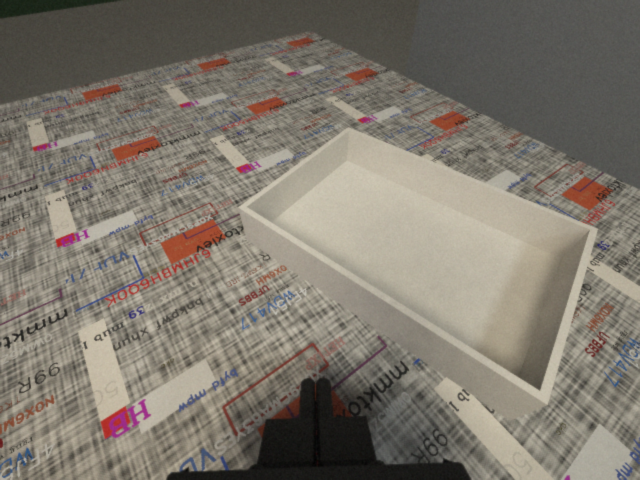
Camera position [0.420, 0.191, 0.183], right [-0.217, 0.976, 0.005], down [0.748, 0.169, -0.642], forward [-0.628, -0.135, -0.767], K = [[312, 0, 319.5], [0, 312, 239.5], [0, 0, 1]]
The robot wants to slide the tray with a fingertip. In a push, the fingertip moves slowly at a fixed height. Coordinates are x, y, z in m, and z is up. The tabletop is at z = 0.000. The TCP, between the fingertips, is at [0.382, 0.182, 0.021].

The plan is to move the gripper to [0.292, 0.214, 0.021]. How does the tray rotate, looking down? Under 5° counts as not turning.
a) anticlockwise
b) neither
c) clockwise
b

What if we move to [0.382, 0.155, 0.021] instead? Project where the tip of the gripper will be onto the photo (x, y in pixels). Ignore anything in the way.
[262, 382]

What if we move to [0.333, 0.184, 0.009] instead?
[336, 315]

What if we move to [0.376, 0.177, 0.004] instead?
[309, 388]
